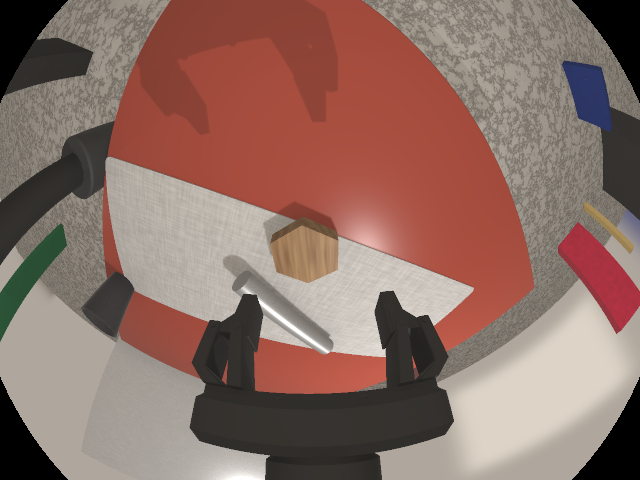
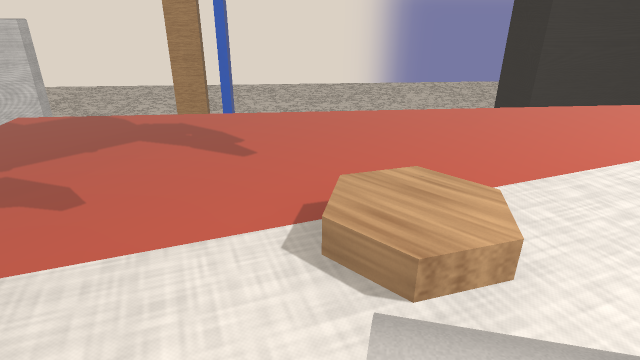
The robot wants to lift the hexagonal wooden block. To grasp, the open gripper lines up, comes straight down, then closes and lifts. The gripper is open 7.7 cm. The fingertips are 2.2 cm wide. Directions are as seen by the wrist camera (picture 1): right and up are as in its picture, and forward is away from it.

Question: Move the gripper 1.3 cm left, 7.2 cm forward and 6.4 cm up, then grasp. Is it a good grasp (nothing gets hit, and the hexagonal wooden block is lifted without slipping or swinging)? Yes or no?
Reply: No

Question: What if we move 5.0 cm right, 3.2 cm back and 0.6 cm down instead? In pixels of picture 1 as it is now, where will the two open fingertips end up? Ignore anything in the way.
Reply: (339, 335) and (465, 318)

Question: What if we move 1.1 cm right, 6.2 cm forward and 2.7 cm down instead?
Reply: (290, 313) and (370, 310)

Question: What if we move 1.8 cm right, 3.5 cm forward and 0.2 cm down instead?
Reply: (294, 296) and (387, 292)

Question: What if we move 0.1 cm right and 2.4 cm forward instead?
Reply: (269, 296) and (370, 293)
